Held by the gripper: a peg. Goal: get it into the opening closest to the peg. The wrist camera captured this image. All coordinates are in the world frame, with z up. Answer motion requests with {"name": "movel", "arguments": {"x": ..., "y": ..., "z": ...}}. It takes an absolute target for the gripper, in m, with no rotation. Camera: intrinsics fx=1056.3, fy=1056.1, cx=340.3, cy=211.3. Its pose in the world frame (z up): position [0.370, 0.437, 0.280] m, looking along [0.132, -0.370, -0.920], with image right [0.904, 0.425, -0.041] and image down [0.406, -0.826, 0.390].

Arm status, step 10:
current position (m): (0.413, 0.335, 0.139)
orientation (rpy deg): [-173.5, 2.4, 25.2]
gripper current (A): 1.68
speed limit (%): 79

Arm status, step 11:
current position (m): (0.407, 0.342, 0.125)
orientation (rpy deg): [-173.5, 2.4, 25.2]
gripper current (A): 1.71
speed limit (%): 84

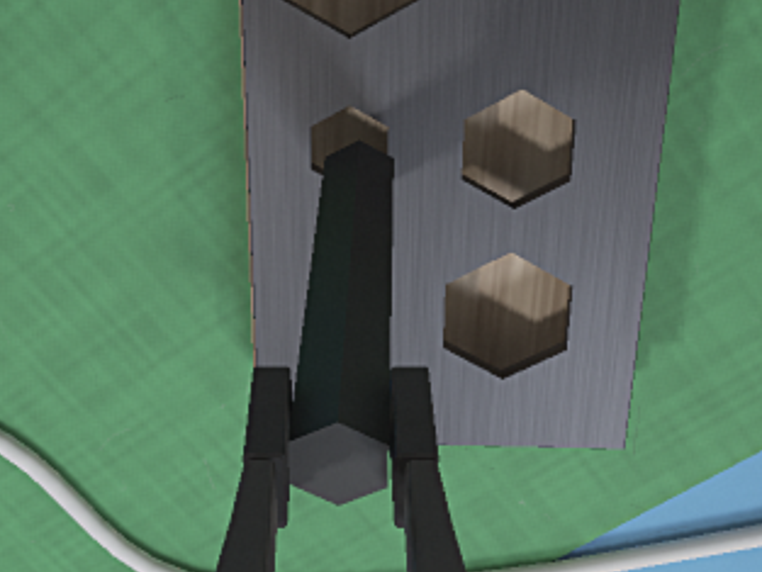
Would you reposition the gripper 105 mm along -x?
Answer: {"name": "movel", "arguments": {"x": 0.302, "y": 0.342, "z": 0.125}}

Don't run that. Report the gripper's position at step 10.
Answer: (0.413, 0.335, 0.139)

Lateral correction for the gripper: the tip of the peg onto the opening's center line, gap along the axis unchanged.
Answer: {"name": "movel", "arguments": {"x": 0.403, "y": 0.345, "z": 0.125}}
